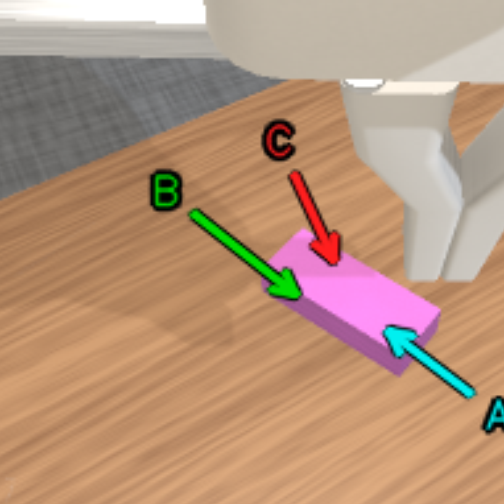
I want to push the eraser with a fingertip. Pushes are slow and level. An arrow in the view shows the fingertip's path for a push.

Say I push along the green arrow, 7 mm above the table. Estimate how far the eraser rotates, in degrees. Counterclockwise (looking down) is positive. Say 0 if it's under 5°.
16
